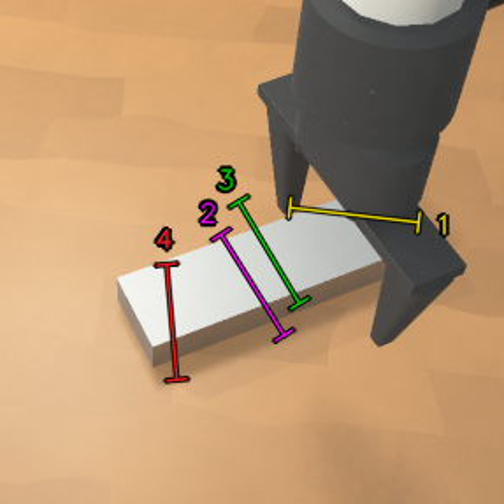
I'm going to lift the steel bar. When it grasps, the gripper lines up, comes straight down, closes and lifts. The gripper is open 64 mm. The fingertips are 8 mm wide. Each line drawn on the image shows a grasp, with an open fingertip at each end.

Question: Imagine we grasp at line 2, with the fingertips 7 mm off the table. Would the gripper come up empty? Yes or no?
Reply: No
